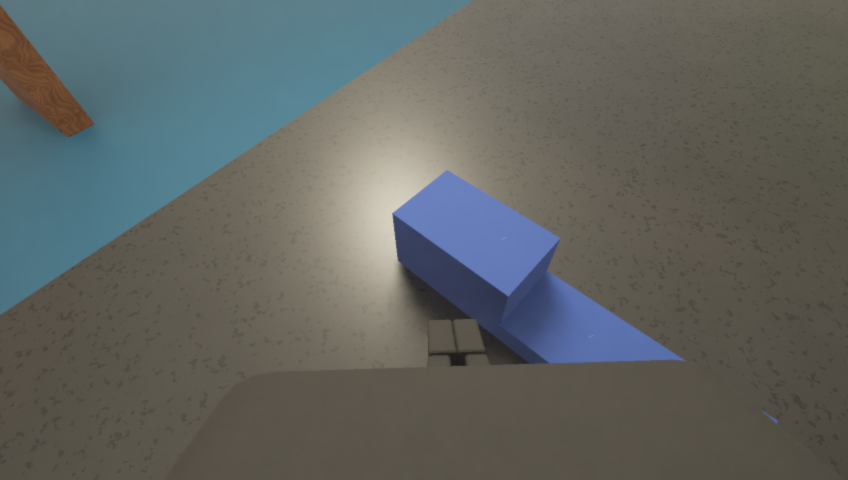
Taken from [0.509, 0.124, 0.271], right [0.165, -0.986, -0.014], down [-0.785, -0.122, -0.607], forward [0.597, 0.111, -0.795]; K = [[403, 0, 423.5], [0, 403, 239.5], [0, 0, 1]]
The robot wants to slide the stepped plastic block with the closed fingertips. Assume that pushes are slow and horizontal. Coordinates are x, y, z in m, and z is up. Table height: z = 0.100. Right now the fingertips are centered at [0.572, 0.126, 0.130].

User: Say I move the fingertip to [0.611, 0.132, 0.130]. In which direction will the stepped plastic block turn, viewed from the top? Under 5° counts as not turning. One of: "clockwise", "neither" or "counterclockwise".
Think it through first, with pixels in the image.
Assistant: The push goes from [452, 337] to [448, 249].
In the image, it goes mostly up.
The center of mass is at [517, 289]. Projected to the push's height, it's at [524, 270].
The push's line passes left of the center of mass.
Pushing up, left of the center of mass, turns it clockwise.
Answer: clockwise

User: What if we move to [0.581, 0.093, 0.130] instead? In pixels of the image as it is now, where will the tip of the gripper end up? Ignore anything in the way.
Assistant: [540, 326]

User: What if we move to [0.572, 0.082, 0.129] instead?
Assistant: [572, 355]

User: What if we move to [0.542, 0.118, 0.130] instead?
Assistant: [463, 424]

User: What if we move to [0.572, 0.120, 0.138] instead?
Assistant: [468, 330]

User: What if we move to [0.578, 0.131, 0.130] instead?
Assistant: [441, 319]

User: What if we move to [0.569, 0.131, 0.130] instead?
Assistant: [436, 342]

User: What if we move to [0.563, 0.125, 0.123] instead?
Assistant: [450, 367]
